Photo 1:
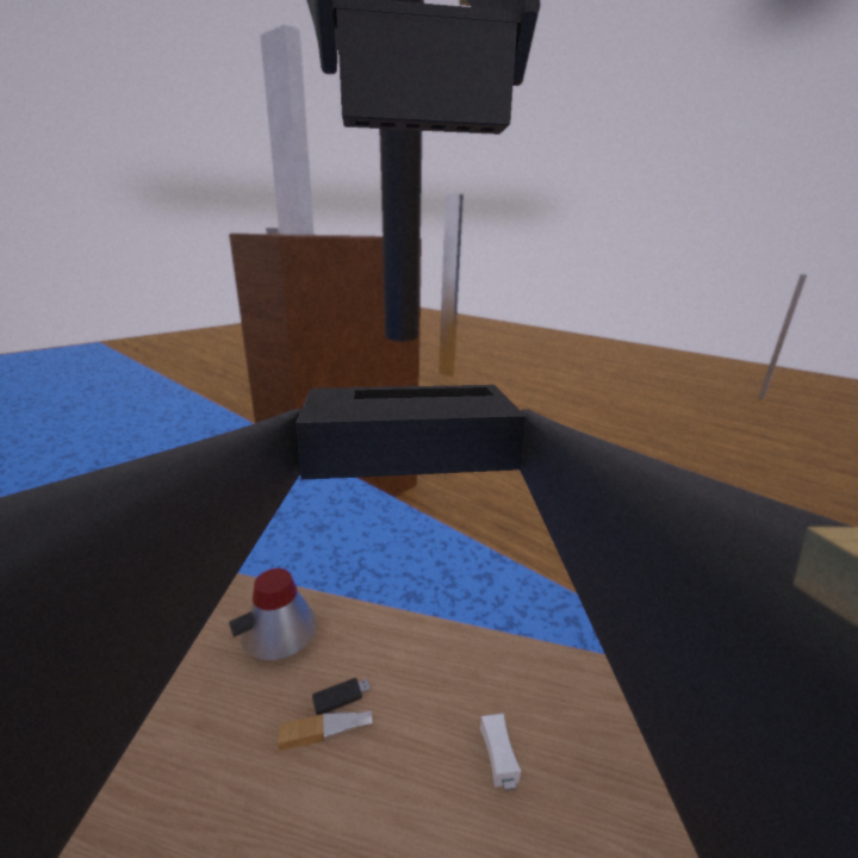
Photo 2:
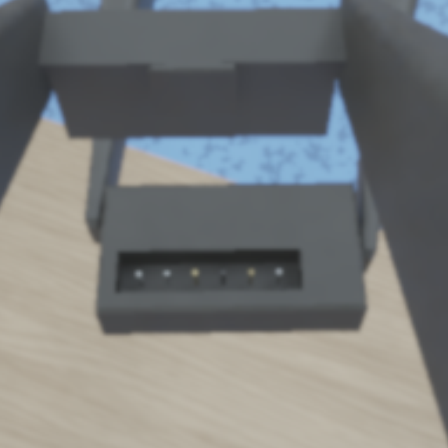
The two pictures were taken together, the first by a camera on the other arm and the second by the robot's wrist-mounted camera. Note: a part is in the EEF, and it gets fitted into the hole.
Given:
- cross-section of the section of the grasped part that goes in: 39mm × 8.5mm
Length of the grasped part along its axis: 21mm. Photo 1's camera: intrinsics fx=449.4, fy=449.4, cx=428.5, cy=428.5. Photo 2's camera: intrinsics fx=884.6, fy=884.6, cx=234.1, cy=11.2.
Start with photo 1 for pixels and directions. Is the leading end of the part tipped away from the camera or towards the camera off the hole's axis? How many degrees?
0°
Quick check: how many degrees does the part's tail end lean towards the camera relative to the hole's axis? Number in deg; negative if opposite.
0
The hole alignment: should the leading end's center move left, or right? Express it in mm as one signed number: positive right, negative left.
0.0
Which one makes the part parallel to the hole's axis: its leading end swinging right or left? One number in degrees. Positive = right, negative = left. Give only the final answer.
0
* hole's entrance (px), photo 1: [423, 392]
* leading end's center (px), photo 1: [425, 126]
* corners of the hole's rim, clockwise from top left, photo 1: [354, 390], [486, 387], [494, 395], [353, 399]
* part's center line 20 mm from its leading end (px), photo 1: [426, 21]
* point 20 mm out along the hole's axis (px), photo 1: [424, 322]
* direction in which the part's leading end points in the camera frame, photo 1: [-0.01, 0.94, 0.35]
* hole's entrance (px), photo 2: [209, 270]
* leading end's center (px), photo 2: [198, 114]
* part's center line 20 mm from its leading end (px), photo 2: [193, 40]
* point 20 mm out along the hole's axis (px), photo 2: [206, 232]
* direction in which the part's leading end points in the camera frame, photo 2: [0.00, 0.60, 0.80]
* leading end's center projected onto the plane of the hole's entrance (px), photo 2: [209, 270]
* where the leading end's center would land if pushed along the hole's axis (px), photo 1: [423, 392]
